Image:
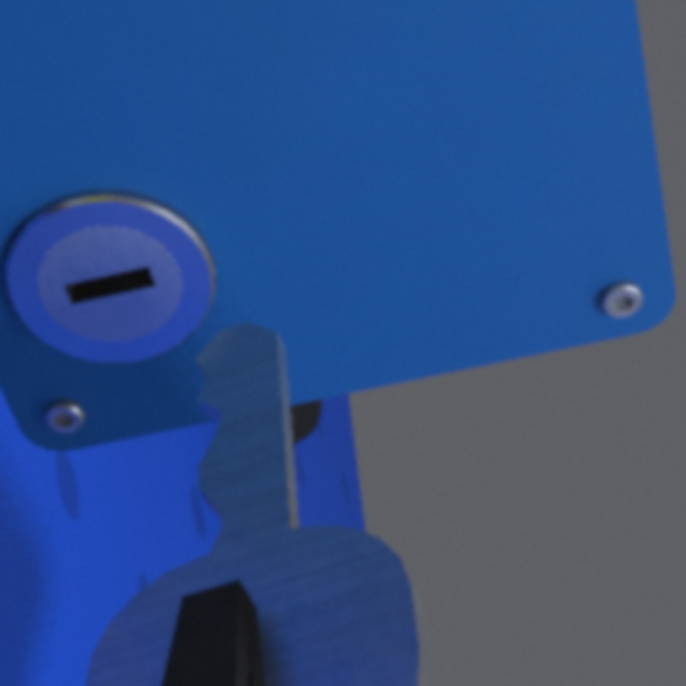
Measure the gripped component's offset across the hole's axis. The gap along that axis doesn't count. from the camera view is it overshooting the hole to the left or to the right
to the right
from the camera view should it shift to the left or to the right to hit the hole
to the left
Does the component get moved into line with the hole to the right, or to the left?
left
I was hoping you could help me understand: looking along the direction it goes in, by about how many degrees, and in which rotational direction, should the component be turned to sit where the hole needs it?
7° clockwise
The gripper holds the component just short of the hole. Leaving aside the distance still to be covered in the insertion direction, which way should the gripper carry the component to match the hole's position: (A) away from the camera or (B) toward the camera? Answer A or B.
A
